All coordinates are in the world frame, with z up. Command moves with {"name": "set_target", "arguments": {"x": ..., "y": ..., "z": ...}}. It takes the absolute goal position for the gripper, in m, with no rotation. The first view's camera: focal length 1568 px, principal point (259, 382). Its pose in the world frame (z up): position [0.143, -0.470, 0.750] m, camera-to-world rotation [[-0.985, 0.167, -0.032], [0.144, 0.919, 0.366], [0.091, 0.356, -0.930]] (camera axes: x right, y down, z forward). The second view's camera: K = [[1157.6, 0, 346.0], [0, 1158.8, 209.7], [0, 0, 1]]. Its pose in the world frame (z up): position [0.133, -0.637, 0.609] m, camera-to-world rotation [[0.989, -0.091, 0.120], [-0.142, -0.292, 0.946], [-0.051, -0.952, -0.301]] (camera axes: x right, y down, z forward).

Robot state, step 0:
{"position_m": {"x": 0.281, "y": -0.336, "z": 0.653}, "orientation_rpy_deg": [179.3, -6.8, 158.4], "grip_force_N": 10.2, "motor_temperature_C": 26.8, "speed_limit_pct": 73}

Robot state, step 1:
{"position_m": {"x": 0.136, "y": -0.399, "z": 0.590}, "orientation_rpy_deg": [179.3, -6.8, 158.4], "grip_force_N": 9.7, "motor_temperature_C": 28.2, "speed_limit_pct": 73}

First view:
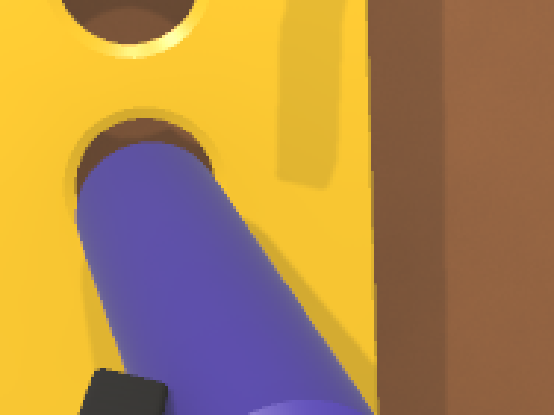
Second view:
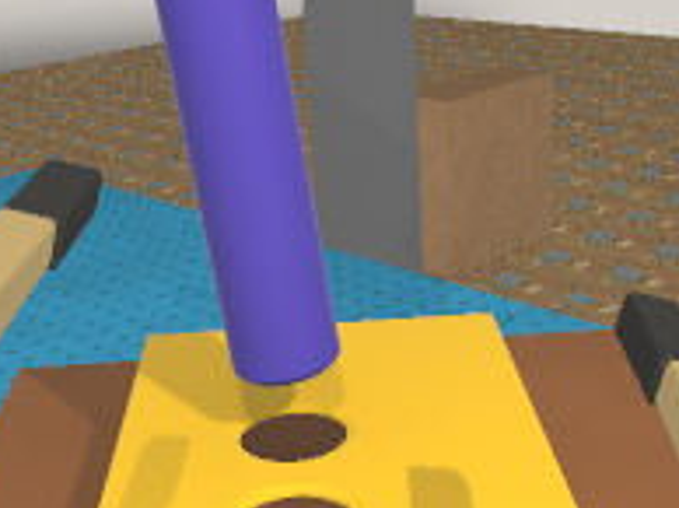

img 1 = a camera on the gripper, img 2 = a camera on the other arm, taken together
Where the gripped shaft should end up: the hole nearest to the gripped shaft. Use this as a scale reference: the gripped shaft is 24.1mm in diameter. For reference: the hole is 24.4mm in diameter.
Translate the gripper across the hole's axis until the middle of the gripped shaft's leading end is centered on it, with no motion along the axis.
{"name": "set_target", "arguments": {"x": 0.136, "y": -0.399, "z": 0.590}}
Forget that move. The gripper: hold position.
{"name": "set_target", "arguments": {"x": 0.136, "y": -0.399, "z": 0.590}}
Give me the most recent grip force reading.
9.7 N
